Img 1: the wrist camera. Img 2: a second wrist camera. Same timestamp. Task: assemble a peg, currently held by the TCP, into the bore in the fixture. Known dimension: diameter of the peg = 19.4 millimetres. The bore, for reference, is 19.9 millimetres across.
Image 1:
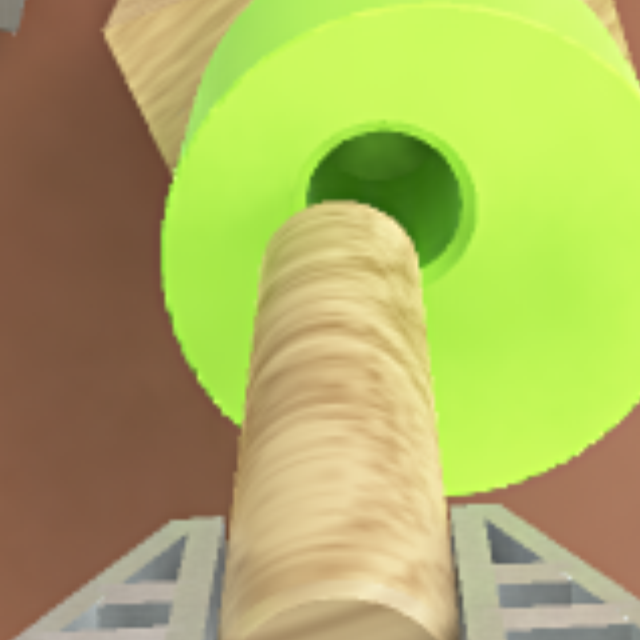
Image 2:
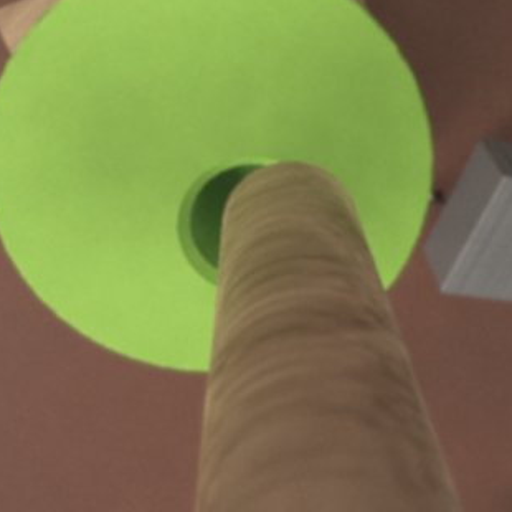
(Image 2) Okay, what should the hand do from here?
Move the peg 6 mm left and 4 mm away from the camera. Then guide it straight in.
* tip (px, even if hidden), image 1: [340, 272]
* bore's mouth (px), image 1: [384, 210]
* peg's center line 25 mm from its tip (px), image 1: [340, 363]
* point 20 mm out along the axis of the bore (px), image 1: [388, 273]
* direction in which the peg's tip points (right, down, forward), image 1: [-0.08, -0.48, 0.87]
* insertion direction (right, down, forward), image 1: [-0.08, -0.48, 0.87]
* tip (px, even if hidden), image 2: [290, 222]
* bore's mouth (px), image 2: [251, 227]
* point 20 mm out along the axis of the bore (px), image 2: [251, 289]
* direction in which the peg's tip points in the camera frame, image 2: [-0.04, -0.26, 0.96]
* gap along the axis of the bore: 9 mm
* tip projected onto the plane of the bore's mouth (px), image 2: [287, 199]
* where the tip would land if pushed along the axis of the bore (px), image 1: [340, 245]

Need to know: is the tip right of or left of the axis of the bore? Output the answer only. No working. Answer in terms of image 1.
left

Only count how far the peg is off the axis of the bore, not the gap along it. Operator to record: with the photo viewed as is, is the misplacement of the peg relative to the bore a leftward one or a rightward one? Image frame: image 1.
Leftward
